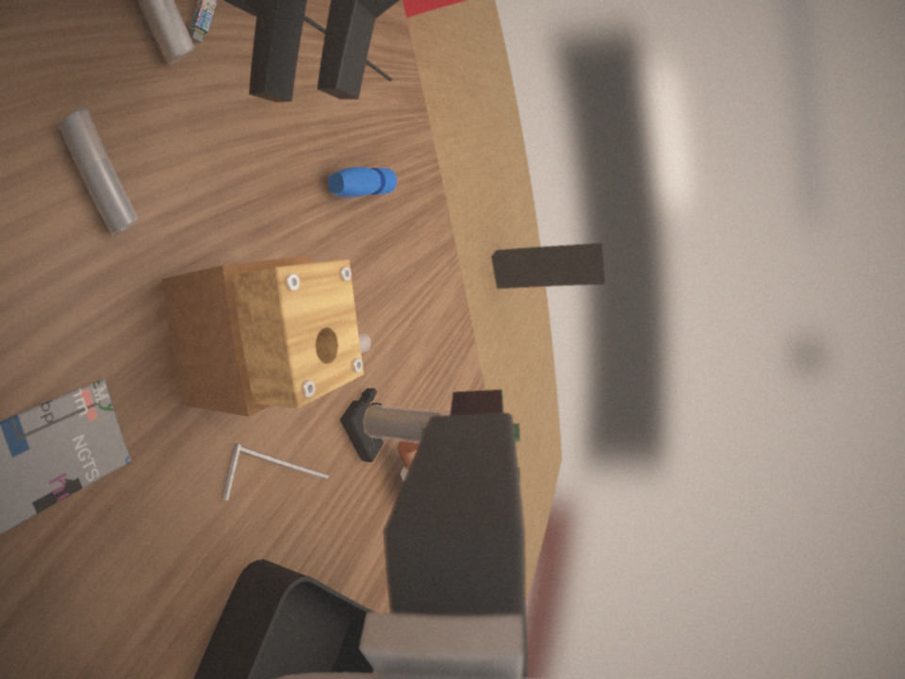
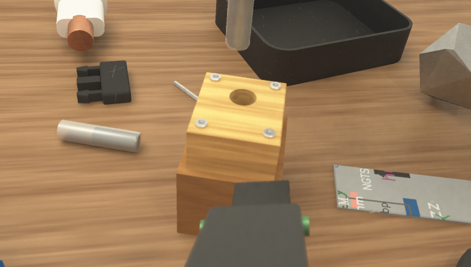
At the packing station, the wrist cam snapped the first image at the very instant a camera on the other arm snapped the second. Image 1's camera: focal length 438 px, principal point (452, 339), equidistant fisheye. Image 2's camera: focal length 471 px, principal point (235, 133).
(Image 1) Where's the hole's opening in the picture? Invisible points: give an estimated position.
(327, 345)

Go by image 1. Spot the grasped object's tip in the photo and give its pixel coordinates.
(371, 420)

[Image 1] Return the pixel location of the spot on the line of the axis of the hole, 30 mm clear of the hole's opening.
(398, 345)

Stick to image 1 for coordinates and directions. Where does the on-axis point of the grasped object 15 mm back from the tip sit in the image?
(405, 424)

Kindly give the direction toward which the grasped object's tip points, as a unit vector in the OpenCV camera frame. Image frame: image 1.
[-0.92, 0.00, 0.38]

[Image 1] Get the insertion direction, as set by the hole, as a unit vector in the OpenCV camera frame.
[-0.92, 0.01, 0.39]

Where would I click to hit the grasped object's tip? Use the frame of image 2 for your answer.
(237, 45)

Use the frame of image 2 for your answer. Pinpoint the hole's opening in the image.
(243, 97)

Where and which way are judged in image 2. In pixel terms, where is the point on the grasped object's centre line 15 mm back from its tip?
(239, 18)

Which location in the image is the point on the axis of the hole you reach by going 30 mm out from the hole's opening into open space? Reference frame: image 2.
(248, 42)

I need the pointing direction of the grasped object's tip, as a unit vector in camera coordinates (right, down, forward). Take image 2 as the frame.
[-0.07, 0.76, 0.64]

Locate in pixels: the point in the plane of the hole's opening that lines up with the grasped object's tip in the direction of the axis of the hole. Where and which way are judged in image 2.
(235, 60)

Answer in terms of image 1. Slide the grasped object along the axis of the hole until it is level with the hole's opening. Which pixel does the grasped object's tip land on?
(352, 418)

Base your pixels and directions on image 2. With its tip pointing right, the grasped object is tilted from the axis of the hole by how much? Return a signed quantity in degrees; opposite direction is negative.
0.1

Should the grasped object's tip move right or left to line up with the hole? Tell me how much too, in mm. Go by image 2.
5 mm right

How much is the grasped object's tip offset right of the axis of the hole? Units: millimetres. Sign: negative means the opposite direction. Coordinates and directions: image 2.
-5

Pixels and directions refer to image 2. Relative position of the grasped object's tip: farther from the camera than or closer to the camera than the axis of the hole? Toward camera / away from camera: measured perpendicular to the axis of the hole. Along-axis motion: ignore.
farther

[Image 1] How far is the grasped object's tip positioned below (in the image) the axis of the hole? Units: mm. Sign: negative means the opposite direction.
27

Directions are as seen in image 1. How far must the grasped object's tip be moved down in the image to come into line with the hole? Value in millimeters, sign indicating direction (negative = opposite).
-27
